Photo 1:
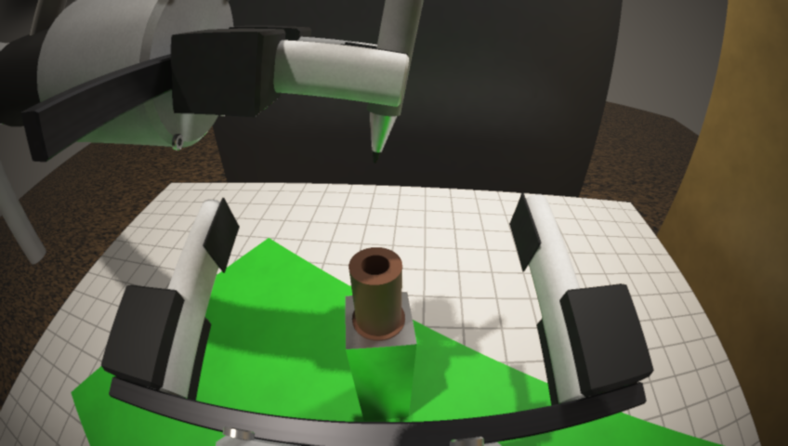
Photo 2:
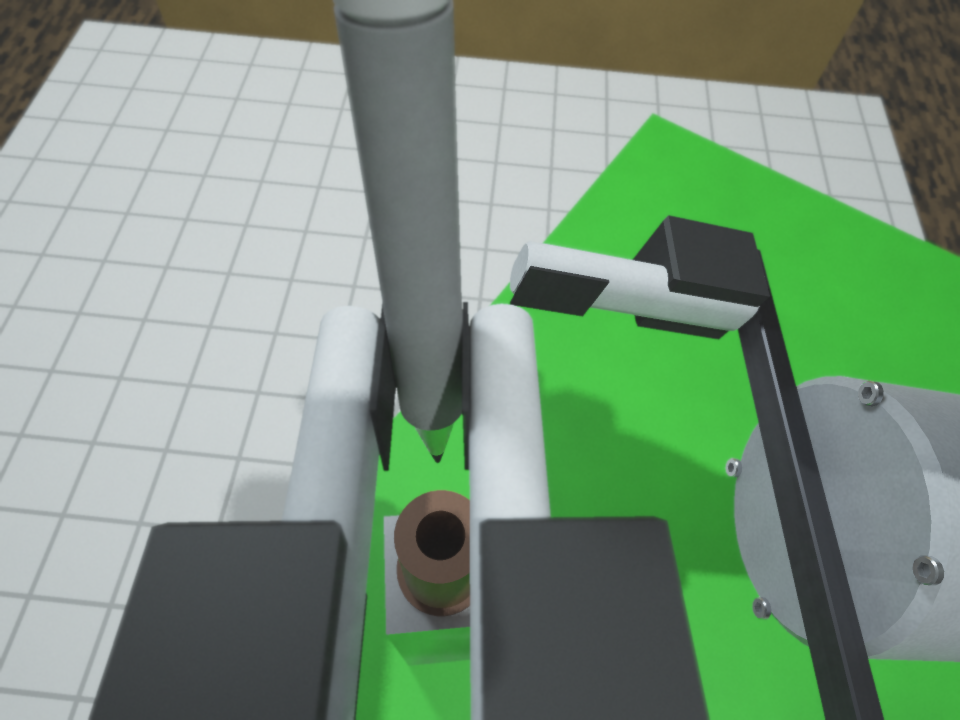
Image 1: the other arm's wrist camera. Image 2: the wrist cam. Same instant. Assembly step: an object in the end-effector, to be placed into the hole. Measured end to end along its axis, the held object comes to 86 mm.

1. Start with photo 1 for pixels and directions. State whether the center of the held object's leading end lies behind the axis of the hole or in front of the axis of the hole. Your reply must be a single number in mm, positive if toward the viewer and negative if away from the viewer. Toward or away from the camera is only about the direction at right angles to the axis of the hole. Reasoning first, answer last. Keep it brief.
Photo 1: bottom at (374, 162), hole at (375, 264)
Photo 2: bottom at (437, 460), hole at (440, 535)
Let g be the gap along the axis, d the offset away from photo 1's camera, and s the offset to the right in photo 1
s ≈ 1.5 mm
In photo 1 it looks 33.4 mm out along the axis: 0.71 g + 0.7 d - 0.01 s = 33.4
In photo 2 it looks 0.1 mm across the axis (right is positive): -1.0 d + 0.02 s = 0.1
Solving: g = 47.1 mm, d = -0.1 mm
So: 0.1
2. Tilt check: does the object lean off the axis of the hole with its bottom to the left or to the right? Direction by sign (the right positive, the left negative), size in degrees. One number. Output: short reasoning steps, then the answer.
Bottom at (374, 162)
50 mm back along its center line: (402, 8)
If it were straight, that would be at (370, 6)
The difference has a component of 32.2 px to the right
At about 3.58 px/mm, that's 32.2 / 3.58 = 9.0 mm
Its upper end leans asin(9.0 / 50) = 10° that way, so its bottom points to the left
So: -10
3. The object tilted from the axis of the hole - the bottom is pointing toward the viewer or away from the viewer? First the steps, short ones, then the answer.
If it were straight, the object would be seen about 64° from end-on
It's seen about 66° from end-on
Its upper end leans 66 - 64 = 2° away from the viewer, so its bottom points toward the viewer
So: Toward
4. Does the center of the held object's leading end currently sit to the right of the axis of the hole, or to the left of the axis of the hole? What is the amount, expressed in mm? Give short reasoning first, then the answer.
Bottom at (374, 162), hole at (375, 264)
Gap along the axis ≈ 46.8 mm
Pushed straight in, it lands at (378, 264)
Its miss has a component of 3.5 px to the right
Scale that way ≈ 2.4 px/mm
Offset = 3.5 / 2.4 = 1.5 mm
So: 1.5 mm right
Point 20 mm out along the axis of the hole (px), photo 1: (373, 226)
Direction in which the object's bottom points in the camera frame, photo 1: [-0.18, 0.81, 0.56]
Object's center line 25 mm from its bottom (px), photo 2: (429, 375)
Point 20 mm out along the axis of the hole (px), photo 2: (439, 511)
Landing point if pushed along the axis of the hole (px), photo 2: (440, 529)
